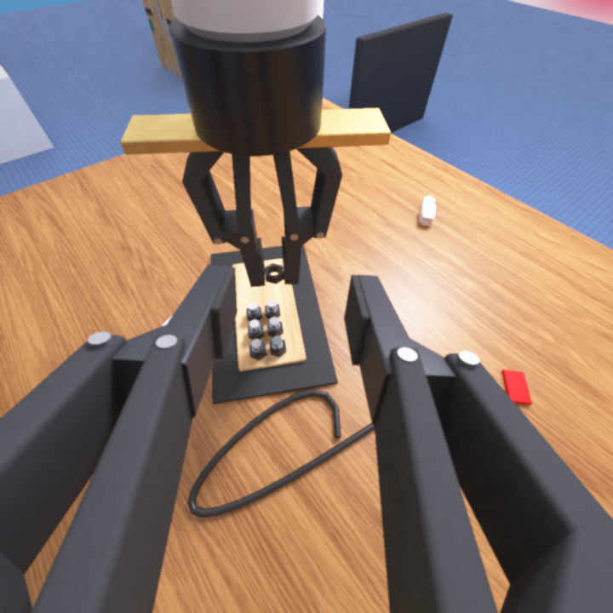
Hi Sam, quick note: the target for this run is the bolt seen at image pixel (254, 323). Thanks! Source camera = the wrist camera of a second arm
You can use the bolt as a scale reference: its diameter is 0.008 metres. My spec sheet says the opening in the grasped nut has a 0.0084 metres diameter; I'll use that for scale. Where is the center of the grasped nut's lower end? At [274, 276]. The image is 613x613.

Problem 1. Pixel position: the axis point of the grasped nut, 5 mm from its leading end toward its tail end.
[274, 272]
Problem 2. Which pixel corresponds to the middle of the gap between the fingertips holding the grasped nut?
[274, 274]
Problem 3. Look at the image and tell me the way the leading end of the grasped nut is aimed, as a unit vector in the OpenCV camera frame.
[-0.01, 0.58, 0.81]
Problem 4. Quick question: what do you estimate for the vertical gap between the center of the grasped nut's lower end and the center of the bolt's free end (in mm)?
41.3 mm
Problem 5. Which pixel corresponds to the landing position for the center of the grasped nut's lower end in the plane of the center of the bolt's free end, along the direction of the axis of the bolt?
[277, 309]
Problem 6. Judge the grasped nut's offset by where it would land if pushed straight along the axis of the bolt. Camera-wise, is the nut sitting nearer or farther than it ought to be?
farther
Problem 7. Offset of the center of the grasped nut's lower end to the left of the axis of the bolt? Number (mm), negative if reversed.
-20.3
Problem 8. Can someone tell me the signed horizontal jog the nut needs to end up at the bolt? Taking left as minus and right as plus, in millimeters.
-20.3 mm
